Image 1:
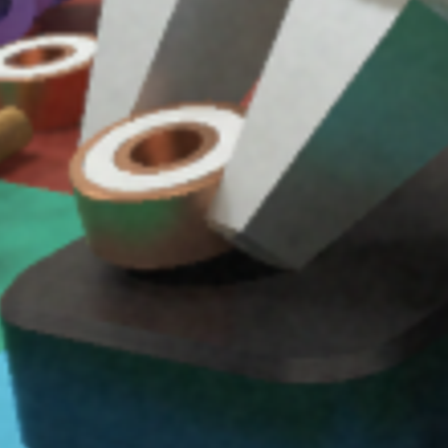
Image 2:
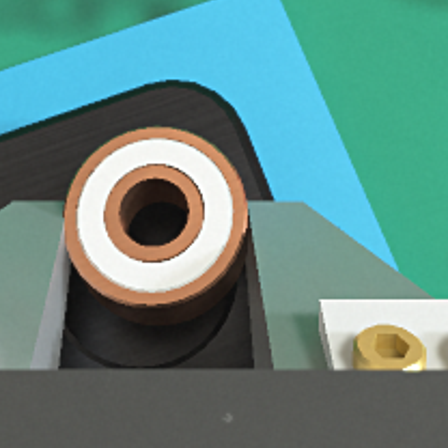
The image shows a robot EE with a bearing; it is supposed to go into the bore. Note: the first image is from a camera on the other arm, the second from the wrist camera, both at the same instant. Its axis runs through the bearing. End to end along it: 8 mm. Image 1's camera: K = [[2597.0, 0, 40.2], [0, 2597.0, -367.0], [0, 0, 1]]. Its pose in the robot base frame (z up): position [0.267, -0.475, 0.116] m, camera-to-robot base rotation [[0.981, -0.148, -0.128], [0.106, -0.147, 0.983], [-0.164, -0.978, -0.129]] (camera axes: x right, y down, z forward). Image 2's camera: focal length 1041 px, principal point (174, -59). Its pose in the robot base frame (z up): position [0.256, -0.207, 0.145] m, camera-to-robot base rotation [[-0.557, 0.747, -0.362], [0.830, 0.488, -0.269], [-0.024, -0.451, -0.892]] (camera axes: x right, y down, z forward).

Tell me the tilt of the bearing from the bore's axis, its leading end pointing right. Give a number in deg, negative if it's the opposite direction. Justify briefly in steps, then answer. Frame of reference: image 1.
Leading end at (183, 214)
10 mm back along its center line: (160, 126)
If it were straight, that would be at (167, 120)
The difference has a component of 7.7 px left
At about 9.96 px/mm, that's 7.7 / 9.96 = 0.8 mm
Its tail end leans asin(0.8 / 10) = 5° that way, so its leading end points right
So: 5
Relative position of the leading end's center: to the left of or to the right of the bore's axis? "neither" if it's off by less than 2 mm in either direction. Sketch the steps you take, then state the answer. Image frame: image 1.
Leading end at (183, 214), bore at (227, 241)
Gap along the axis ≈ 3.2 mm
Pushed straight in, it lands at (188, 245)
Its miss has a component of 39.2 px left
Scale that way ≈ 9.89 px/mm
Offset = 39.2 / 9.89 = 4.0 mm
So: Left
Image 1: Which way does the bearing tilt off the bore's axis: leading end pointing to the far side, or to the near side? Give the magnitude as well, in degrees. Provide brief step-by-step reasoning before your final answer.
Leading end at (183, 214)
10 mm back along its center line: (160, 126)
If it were straight, that would be at (167, 120)
The difference has a component of 3.6 px to the near side
At about 3.2 px/mm, that's 3.6 / 3.2 = 1.1 mm
Its tail end leans asin(1.1 / 10) = 6° that way, so its leading end points to the far side
So: 6° to the far side
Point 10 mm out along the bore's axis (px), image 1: (212, 146)
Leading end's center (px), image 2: (160, 234)
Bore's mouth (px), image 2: (141, 267)
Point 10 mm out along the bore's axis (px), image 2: (136, 252)
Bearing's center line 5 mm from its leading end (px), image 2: (156, 219)
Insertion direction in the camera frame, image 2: [0.02, 0.45, 0.89]
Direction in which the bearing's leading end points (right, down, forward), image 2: [0.09, 0.55, 0.83]
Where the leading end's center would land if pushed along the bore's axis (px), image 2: (161, 239)
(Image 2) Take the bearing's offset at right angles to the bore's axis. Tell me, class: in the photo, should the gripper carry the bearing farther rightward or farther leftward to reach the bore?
It should carry it farther leftward.
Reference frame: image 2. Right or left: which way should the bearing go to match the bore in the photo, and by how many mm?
Left, 2.4 mm
